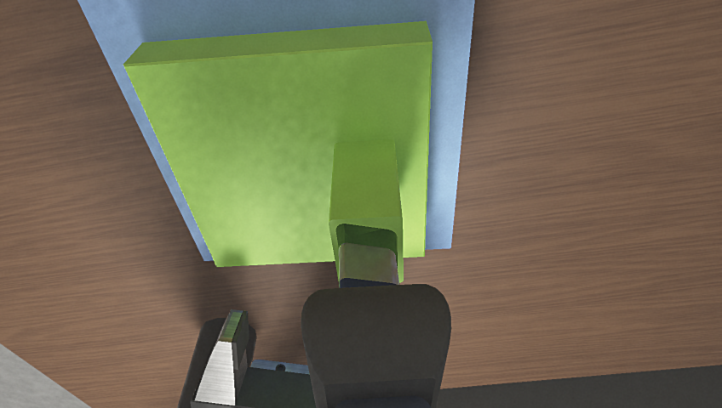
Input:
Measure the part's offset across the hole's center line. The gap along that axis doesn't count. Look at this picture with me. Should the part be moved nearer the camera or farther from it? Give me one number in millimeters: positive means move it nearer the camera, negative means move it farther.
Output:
+2.8 mm
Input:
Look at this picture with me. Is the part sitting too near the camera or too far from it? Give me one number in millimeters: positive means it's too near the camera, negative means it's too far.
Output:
-2.8 mm
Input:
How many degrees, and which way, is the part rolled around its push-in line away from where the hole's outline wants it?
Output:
3° clockwise.
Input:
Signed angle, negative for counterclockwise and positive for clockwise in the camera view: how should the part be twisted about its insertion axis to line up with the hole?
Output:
-3°
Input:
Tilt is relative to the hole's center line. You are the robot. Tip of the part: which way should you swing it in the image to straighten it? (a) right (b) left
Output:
a
